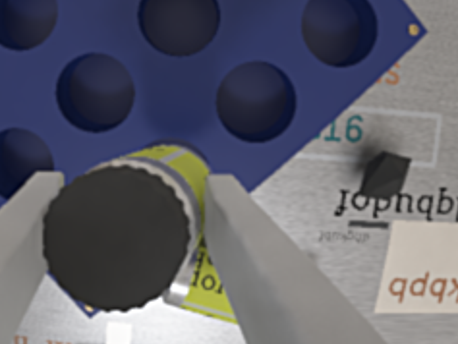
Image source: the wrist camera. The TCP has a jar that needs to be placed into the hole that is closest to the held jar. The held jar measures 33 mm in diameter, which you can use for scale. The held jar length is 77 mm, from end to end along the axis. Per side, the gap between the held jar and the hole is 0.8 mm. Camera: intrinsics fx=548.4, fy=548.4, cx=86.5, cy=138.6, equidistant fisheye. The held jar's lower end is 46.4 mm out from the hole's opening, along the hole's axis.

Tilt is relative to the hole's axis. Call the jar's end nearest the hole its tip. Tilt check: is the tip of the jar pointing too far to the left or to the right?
right
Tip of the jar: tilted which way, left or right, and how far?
7° to the right
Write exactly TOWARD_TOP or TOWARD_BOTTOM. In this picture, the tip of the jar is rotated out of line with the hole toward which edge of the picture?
TOWARD_BOTTOM
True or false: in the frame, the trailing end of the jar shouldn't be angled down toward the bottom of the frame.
False
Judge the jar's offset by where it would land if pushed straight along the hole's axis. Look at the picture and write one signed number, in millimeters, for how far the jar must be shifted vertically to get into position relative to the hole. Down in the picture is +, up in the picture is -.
+5.9 mm
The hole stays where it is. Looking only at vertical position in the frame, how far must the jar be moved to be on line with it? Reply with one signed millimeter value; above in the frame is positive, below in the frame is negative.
-5.9 mm
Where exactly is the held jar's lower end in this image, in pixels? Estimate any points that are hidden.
(170, 192)
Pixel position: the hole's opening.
(170, 177)
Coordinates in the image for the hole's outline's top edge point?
(171, 137)
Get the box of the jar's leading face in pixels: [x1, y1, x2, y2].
[129, 150, 211, 233]
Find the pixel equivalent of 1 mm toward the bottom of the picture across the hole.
2.3
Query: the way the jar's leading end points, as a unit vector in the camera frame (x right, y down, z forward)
[0.31, -0.05, 0.95]
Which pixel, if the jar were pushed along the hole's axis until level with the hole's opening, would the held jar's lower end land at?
(175, 164)
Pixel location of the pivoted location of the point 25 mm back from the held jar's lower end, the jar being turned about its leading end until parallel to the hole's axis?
(166, 213)
